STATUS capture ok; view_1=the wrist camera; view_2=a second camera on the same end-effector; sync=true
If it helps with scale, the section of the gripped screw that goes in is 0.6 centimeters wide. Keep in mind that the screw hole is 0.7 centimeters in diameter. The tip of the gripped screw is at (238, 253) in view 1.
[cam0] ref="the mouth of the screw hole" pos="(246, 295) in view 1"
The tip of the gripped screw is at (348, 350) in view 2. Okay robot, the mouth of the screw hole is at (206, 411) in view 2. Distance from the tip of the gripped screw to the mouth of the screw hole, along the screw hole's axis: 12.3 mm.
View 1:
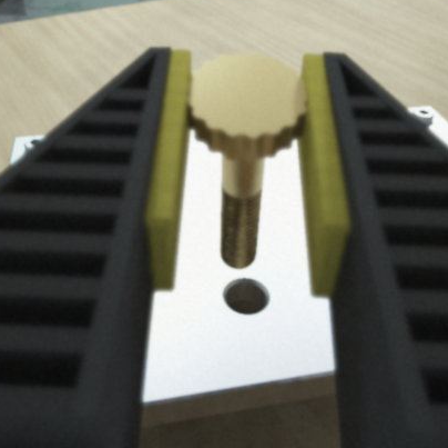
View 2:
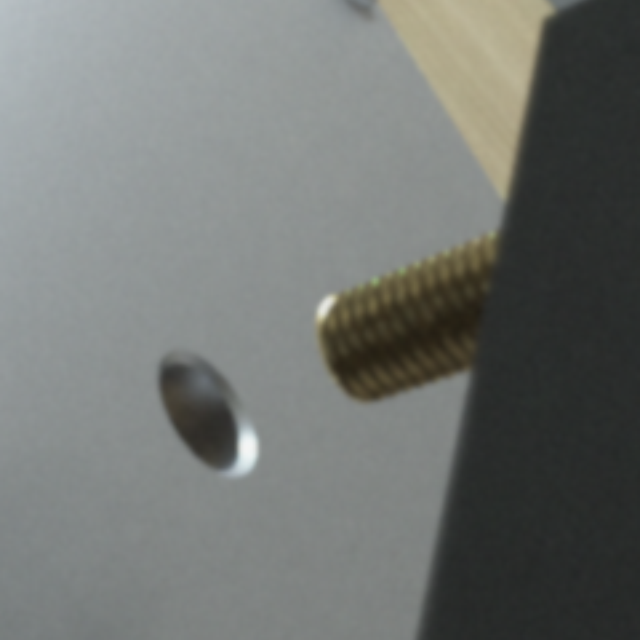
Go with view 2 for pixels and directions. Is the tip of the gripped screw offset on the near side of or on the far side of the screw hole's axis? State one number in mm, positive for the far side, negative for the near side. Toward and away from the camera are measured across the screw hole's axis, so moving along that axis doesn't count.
-3.6
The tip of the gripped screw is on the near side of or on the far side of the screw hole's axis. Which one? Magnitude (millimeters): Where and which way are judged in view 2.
3.6 mm to the near side
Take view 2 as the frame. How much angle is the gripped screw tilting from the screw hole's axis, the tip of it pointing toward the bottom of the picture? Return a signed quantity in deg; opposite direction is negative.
-12
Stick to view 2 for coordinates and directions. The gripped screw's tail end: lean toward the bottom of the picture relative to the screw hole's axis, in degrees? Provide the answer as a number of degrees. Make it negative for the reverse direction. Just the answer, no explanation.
+12
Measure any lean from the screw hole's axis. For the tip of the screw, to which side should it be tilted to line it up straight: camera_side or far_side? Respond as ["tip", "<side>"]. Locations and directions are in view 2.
["tip", "camera_side"]
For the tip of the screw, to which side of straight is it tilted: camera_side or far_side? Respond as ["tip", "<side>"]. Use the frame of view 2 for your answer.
["tip", "far_side"]
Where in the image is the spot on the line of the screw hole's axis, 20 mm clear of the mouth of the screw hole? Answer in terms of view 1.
(253, 197)
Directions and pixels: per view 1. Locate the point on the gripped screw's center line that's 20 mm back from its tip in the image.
(242, 167)
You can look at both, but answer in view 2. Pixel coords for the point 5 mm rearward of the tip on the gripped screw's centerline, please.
(419, 324)
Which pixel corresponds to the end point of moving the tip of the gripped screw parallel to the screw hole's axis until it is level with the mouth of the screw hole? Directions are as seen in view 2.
(199, 461)
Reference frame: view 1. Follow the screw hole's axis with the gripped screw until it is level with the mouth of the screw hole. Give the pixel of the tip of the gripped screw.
(234, 312)
